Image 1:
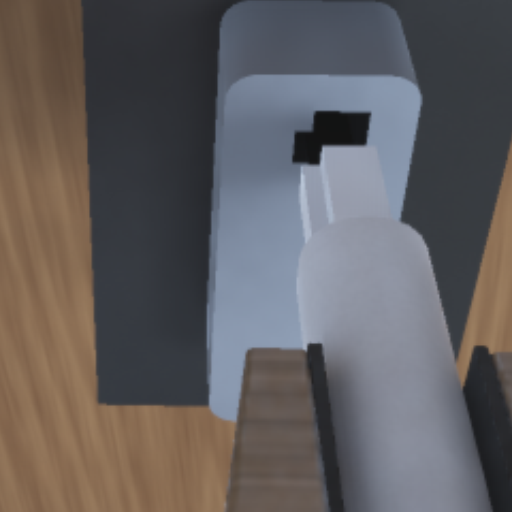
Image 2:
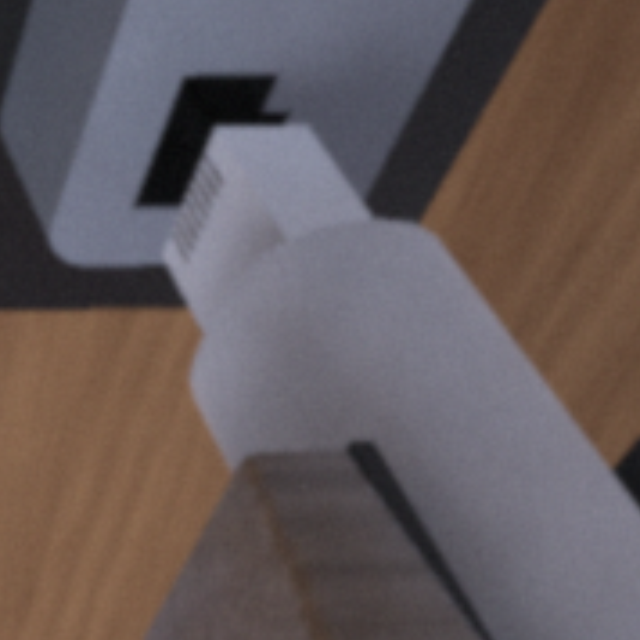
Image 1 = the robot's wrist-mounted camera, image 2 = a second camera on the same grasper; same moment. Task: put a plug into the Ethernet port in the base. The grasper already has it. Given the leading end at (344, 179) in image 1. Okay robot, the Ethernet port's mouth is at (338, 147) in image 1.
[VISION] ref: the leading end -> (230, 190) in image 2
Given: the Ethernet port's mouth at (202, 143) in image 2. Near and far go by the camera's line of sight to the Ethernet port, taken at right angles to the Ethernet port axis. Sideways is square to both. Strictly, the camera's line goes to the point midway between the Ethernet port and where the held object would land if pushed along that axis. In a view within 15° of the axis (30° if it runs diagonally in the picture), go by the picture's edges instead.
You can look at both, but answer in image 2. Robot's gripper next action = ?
It's lined up and straight, so slide it straight in.
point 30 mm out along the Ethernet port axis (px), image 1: (370, 331)
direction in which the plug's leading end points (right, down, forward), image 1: [0.02, -0.58, 0.82]
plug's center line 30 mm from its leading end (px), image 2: (409, 484)
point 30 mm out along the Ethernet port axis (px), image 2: (368, 413)
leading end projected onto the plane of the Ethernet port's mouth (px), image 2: (202, 144)
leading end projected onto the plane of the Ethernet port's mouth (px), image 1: (338, 147)

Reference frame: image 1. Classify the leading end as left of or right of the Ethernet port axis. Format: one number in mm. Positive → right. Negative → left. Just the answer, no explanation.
0.1
